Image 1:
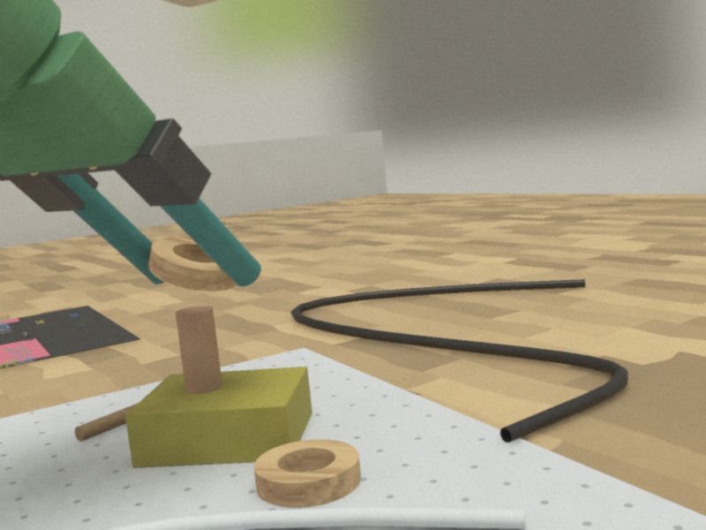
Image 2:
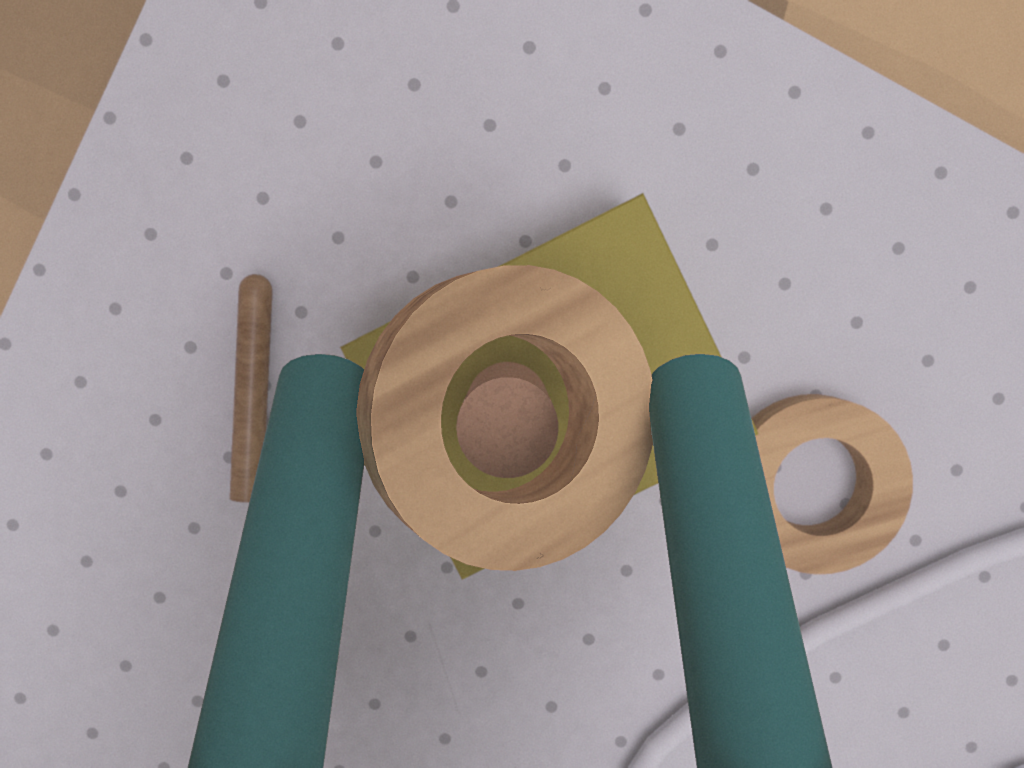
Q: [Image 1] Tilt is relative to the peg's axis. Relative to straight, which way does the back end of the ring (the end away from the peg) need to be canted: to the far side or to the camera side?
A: Far side

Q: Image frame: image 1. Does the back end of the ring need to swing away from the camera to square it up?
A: Yes

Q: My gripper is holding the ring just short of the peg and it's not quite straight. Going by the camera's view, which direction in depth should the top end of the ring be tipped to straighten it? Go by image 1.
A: Away from the camera

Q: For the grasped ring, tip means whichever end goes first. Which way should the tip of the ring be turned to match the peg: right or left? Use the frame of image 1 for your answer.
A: Right

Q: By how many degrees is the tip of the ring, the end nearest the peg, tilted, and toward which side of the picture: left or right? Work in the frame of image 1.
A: 16° to the left

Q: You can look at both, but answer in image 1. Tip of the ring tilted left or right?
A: Left

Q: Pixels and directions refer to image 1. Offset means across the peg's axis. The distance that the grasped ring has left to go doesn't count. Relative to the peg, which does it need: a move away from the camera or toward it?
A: toward

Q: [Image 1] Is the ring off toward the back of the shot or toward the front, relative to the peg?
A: Toward the back

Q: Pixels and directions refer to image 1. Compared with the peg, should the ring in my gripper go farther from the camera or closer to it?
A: It should go closer to the camera.

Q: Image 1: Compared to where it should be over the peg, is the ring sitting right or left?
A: right

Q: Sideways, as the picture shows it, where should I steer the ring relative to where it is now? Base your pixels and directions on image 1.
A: Further left
